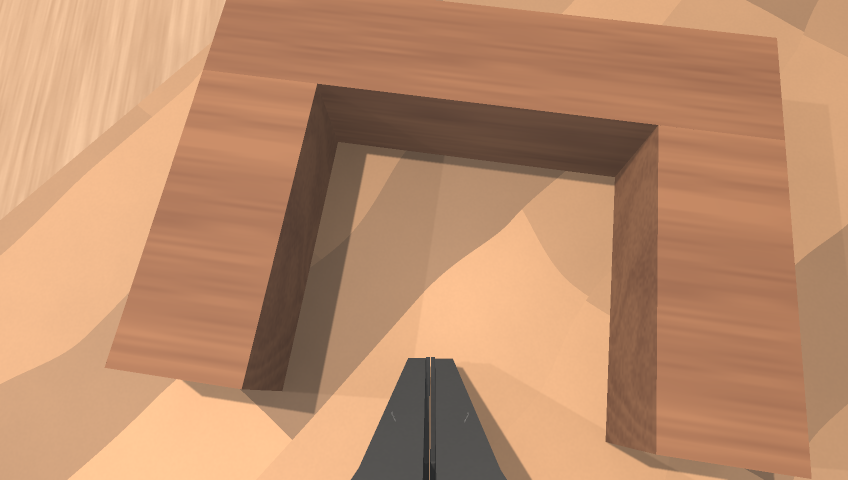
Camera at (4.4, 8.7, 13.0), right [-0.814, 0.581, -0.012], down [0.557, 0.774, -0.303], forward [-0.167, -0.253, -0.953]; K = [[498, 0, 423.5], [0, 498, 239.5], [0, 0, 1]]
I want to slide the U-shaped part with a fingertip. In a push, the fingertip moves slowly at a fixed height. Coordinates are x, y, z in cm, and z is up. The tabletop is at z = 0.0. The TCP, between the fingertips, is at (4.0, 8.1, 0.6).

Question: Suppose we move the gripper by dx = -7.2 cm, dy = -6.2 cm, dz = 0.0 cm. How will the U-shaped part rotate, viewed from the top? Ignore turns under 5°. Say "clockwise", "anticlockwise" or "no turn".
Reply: no turn

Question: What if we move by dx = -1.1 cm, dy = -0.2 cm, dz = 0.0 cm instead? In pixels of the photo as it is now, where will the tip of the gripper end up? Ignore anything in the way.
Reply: (461, 333)

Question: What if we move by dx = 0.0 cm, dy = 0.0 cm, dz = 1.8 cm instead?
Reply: (430, 361)

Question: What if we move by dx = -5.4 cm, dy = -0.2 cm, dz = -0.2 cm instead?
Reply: (593, 237)

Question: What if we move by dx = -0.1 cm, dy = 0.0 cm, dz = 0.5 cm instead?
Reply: (433, 363)

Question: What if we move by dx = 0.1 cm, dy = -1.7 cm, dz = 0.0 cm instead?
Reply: (385, 312)
